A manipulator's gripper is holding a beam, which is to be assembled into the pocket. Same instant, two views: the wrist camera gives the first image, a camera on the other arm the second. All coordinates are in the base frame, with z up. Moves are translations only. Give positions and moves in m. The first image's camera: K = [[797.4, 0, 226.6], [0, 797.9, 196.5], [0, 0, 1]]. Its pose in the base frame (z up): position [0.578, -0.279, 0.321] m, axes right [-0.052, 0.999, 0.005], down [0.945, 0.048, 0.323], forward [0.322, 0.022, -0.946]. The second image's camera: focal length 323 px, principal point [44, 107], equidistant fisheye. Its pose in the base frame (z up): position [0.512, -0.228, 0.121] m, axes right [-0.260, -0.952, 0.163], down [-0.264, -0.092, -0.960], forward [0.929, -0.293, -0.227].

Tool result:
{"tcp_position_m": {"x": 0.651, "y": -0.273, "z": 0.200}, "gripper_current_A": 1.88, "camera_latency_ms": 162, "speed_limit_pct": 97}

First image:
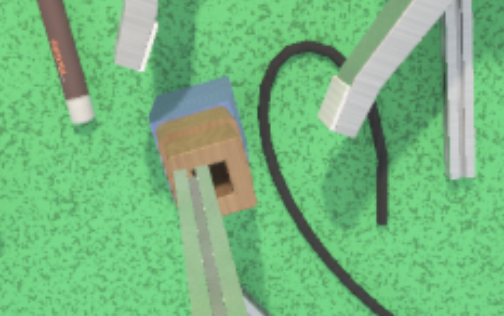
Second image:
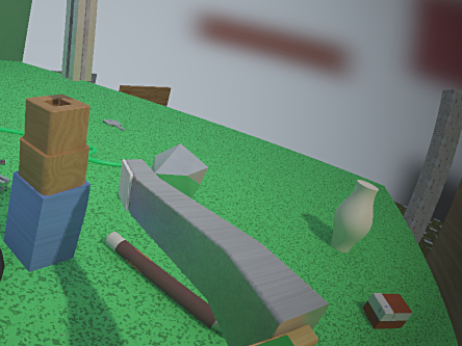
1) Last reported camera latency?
162 ms
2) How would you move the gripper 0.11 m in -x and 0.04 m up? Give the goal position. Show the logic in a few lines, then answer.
Now at {"x": 0.651, "y": -0.273, "z": 0.200}
Move by {"x": -0.110, "y": 0.000, "z": 0.040}
x: 0.651 - 0.110 = 0.541
y: -0.273 + 0.000 = -0.273
z: 0.200 + 0.040 = 0.240
Final answer: {"x": 0.541, "y": -0.273, "z": 0.240}
